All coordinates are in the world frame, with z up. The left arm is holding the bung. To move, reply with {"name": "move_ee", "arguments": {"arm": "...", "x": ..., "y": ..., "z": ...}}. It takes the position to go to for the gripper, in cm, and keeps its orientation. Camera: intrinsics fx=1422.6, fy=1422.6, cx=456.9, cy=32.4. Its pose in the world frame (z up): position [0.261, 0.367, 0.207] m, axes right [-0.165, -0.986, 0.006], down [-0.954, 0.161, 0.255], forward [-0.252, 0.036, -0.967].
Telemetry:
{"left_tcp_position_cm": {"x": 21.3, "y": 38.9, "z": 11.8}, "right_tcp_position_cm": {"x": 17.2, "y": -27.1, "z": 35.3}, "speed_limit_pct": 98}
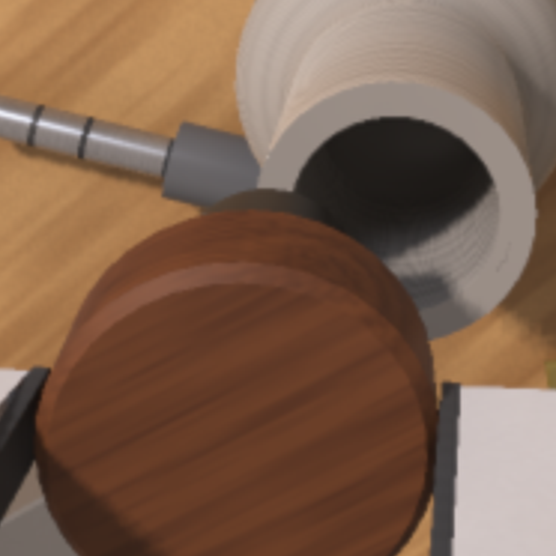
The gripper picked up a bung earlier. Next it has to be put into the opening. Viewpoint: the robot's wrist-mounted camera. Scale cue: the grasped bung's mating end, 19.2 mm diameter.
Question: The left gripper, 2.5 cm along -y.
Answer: {"name": "move_ee", "arguments": {"arm": "left", "x": 21.3, "y": 36.4, "z": 11.8}}

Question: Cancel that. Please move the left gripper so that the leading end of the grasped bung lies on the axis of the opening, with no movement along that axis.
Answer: {"name": "move_ee", "arguments": {"arm": "left", "x": 21.2, "y": 37.8, "z": 11.8}}

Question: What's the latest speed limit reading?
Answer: 98%
